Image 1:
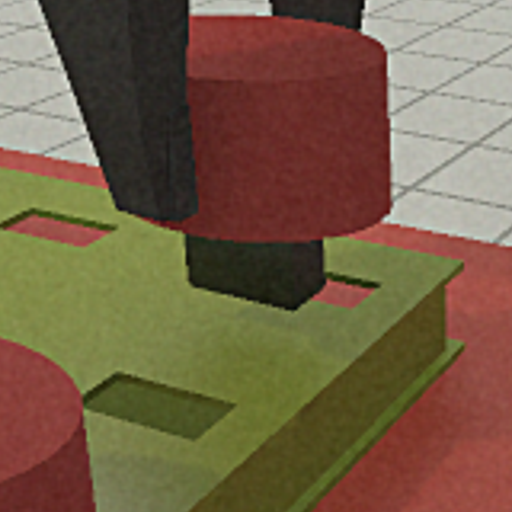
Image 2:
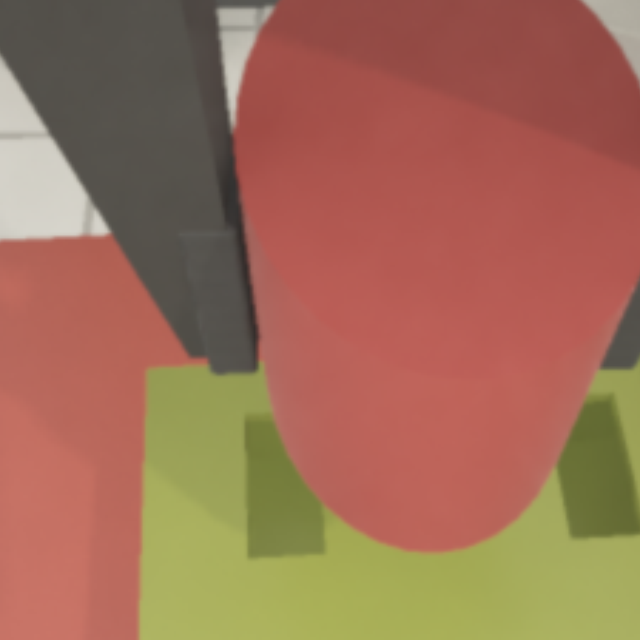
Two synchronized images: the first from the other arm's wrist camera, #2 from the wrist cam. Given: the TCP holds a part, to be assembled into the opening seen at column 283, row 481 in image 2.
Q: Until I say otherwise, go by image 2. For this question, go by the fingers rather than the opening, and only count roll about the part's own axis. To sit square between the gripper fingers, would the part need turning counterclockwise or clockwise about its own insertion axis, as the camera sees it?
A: Clockwise
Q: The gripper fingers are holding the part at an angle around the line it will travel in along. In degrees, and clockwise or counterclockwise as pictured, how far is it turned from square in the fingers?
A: 2 degrees, counterclockwise
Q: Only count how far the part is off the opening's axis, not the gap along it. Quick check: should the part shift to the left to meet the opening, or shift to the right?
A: It should shift to the left.
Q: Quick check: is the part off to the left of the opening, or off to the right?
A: It's off to the right.
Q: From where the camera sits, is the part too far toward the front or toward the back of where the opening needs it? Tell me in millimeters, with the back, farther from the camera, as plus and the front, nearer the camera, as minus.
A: +1.2 mm
